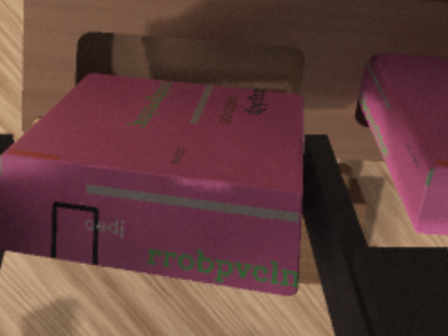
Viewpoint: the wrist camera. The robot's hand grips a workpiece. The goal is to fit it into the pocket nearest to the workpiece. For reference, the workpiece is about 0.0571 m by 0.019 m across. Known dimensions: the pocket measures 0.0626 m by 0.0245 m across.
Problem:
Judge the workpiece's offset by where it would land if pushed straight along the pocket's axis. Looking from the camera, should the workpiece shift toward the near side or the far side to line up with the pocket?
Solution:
Near side

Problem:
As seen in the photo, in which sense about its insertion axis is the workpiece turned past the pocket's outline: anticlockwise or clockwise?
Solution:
anticlockwise

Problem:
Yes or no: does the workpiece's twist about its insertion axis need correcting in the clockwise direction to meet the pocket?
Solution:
Yes

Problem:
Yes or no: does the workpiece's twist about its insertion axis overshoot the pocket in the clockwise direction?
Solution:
No

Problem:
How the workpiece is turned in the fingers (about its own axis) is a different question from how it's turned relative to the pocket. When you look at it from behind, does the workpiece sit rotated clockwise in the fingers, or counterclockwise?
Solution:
clockwise

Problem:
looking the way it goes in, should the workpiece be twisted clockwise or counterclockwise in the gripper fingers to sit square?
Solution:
counterclockwise

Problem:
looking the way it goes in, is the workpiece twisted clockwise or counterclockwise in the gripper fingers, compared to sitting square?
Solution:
clockwise

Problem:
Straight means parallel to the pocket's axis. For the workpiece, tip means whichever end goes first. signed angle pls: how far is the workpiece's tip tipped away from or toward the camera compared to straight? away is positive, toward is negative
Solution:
+18°

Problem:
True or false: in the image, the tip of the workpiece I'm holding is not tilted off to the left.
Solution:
True

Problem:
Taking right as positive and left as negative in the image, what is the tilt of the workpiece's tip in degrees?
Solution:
11°
